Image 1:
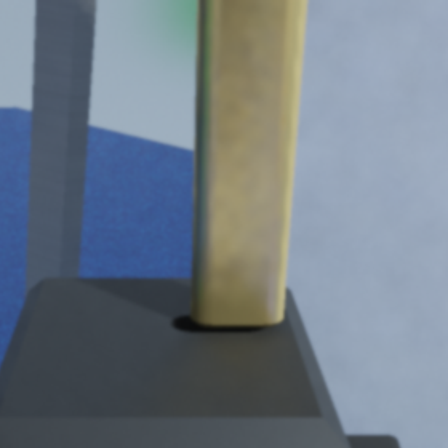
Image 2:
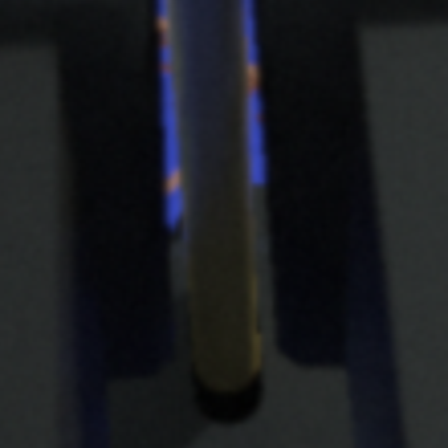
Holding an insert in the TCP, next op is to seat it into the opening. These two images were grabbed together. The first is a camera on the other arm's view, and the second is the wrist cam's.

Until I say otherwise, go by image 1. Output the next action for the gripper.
Shift the insert 1.4 mm left. Then guide it straight in.
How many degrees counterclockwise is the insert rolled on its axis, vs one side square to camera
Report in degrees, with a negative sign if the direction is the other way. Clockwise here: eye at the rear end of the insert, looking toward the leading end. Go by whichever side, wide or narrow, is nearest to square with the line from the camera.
5
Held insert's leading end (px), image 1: [236, 321]
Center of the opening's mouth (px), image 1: [218, 323]
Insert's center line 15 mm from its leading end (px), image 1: [246, 124]
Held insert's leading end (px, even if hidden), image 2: [224, 328]
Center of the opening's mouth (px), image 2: [226, 354]
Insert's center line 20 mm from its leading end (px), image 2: [214, 154]
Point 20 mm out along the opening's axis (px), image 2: [216, 182]
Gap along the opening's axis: 0.2 mm
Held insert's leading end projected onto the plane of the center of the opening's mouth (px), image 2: [224, 329]
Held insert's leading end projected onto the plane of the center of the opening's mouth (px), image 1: [236, 323]
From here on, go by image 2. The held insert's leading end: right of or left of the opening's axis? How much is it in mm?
0.0 mm
